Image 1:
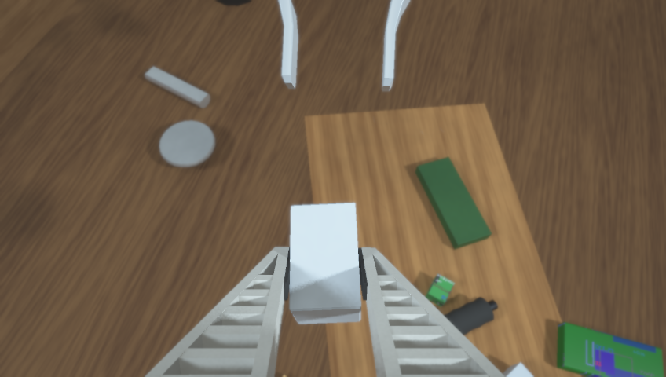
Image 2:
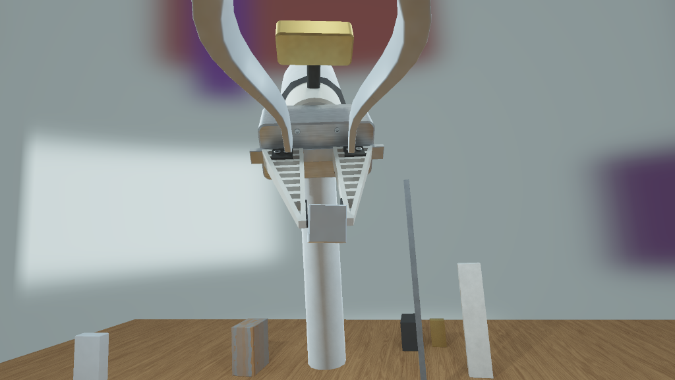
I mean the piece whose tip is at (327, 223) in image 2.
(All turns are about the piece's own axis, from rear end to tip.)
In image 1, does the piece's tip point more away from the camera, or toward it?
Away
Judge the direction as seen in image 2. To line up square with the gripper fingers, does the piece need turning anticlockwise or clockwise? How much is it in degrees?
Anticlockwise, 4 deg
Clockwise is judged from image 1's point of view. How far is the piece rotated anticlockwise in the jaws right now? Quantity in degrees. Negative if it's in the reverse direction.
4
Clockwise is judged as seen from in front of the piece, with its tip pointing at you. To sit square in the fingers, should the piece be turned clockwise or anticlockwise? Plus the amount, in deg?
Anticlockwise, 4 deg
